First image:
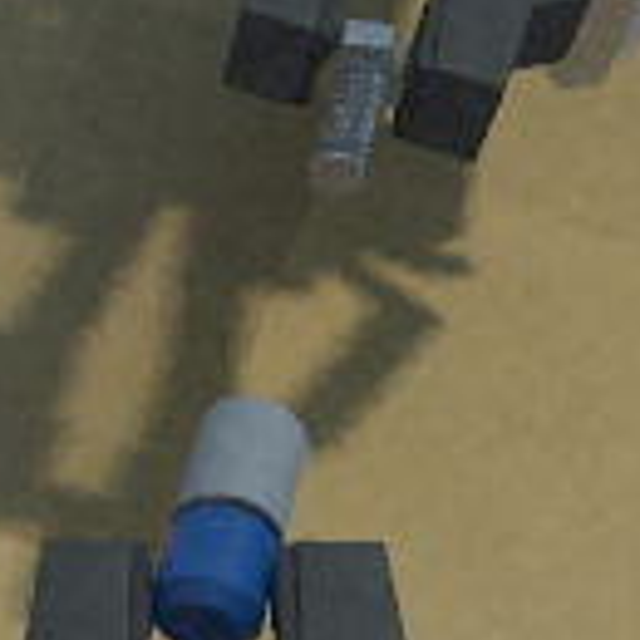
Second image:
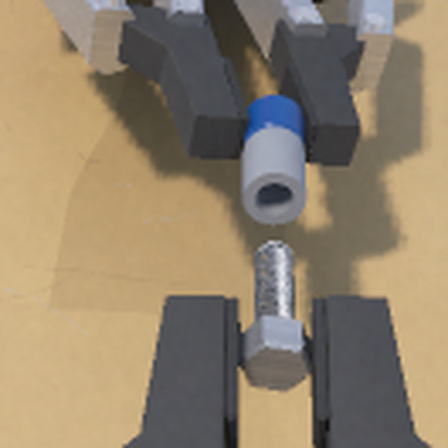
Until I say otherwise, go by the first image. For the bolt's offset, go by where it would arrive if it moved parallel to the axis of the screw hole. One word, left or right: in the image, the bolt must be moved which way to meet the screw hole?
left
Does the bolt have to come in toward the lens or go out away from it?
out
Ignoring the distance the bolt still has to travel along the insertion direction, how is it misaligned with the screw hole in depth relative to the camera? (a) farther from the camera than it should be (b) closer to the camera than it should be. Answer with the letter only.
b
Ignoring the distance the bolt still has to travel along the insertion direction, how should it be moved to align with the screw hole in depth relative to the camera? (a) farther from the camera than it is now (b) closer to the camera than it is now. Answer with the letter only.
a
